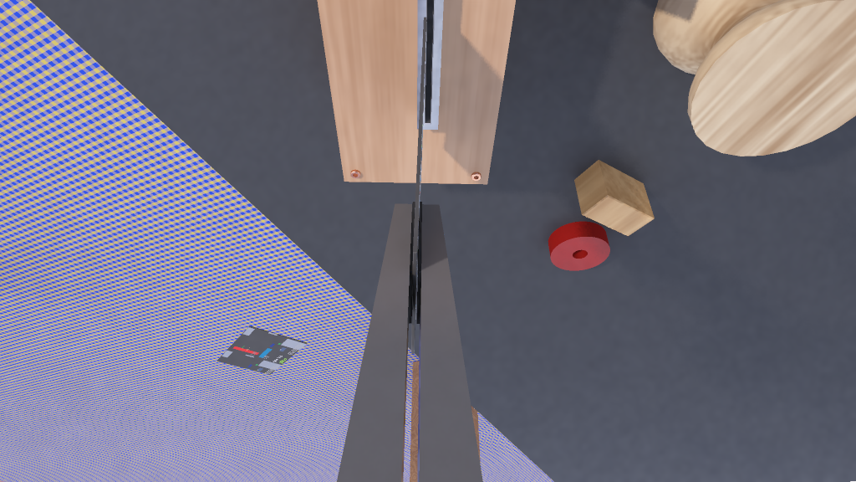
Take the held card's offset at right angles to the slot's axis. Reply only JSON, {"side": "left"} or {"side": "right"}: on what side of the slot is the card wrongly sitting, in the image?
{"side": "left"}

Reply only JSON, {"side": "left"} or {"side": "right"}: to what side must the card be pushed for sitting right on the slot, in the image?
{"side": "right"}

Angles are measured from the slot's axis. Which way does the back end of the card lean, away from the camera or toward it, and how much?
Away from the camera, 2 degrees.

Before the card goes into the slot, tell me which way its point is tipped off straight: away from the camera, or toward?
Toward

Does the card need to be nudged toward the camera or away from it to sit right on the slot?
Toward it
